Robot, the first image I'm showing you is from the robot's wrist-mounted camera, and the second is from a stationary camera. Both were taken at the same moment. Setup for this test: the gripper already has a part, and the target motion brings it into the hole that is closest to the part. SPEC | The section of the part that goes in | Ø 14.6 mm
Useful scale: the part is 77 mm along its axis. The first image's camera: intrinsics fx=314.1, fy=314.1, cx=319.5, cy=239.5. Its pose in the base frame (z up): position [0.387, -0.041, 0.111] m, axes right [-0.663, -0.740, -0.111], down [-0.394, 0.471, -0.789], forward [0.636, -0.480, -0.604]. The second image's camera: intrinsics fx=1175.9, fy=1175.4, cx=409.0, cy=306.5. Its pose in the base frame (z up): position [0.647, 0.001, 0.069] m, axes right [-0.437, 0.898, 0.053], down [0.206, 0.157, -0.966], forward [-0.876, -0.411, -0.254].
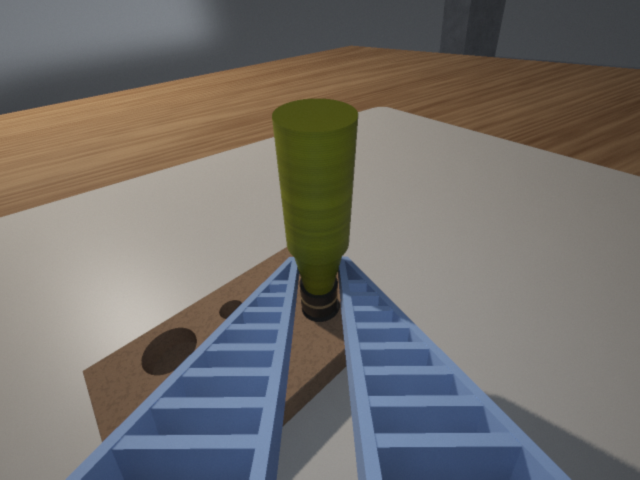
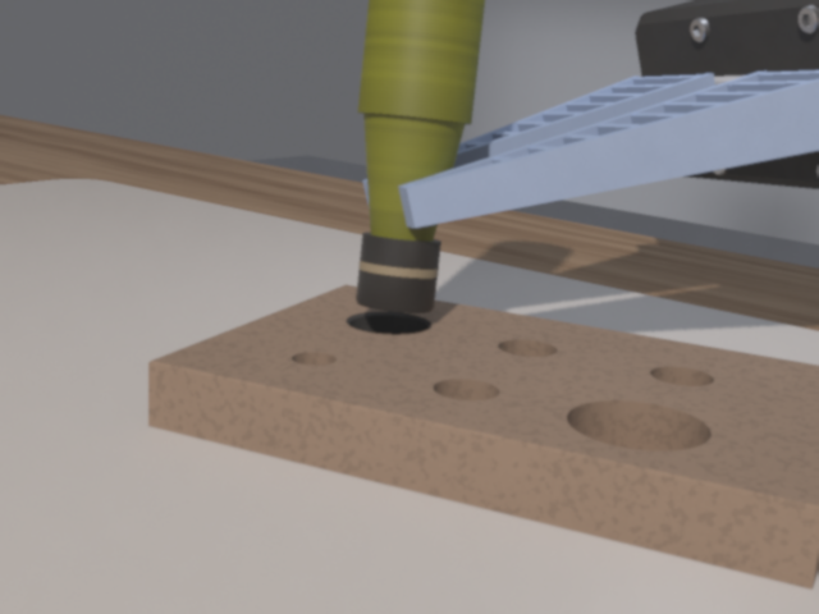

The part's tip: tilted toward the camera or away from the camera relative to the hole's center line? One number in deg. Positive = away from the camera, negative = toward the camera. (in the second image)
-7
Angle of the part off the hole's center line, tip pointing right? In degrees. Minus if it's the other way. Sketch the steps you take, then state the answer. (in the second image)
Tip at (394, 307)
50 mm back along its center line: (423, 31)
If it were straight, that would be at (409, 28)
The difference has a component of 15.1 px right
At about 5.68 px/mm, that's 15.1 / 5.68 = 2.7 mm
Its back end leans asin(2.7 / 50) = 3° that way, so its tip points left
Answer: -3
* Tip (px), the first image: (319, 303)
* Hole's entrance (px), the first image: (320, 306)
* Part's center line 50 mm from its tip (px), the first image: (317, 203)
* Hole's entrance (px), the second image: (389, 322)
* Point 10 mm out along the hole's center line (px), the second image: (391, 269)
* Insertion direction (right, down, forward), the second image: [-0.05, 0.97, 0.25]
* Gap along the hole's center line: 3.0 mm
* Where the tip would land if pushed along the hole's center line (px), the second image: (393, 322)
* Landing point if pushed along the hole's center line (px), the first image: (319, 308)
